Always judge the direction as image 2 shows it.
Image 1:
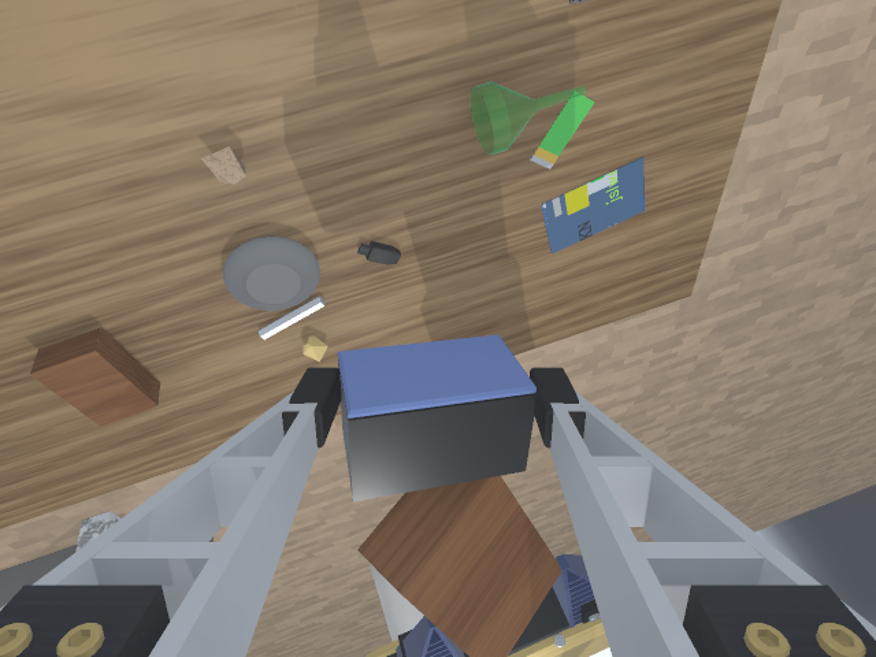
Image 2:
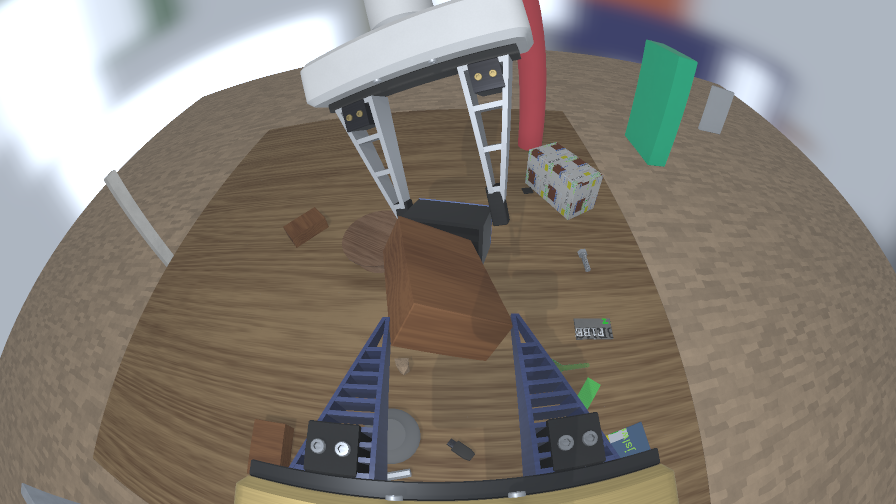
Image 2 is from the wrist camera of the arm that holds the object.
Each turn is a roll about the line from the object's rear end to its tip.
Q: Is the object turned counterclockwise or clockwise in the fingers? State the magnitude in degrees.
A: Clockwise, 28.2°

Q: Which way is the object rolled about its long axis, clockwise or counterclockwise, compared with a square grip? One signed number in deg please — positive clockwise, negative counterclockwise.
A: 28.2
